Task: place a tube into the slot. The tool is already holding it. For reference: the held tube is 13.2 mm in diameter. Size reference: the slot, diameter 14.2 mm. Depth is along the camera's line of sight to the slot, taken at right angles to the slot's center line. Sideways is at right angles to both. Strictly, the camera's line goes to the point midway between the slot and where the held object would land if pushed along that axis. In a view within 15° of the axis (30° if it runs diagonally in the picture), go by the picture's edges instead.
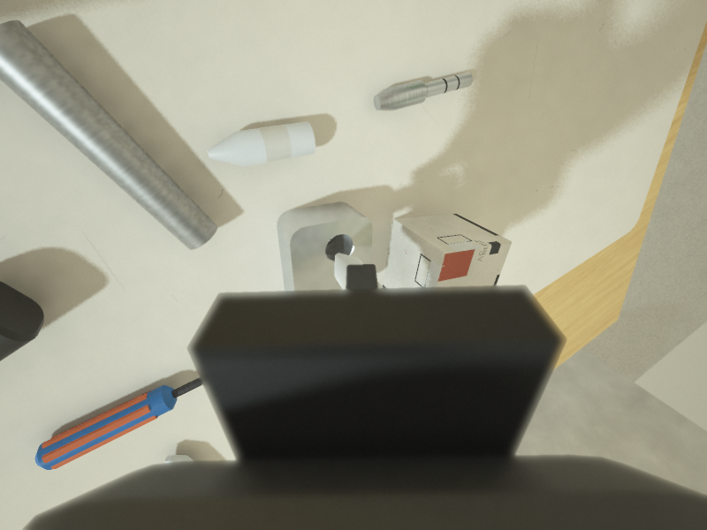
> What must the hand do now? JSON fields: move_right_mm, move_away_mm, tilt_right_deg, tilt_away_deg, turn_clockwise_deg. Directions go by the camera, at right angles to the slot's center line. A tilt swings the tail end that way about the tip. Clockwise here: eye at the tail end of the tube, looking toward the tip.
{"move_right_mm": 2.9, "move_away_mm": 2.5, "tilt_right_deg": 4, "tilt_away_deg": -1, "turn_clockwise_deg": 0}

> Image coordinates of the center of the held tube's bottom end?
[338, 256]

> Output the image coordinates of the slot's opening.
[340, 248]

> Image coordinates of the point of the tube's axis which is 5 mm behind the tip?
[342, 261]

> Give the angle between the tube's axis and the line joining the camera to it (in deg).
39 degrees

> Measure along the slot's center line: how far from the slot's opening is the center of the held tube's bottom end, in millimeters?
6.7 mm

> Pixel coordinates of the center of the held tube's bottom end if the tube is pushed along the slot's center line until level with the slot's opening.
[332, 249]
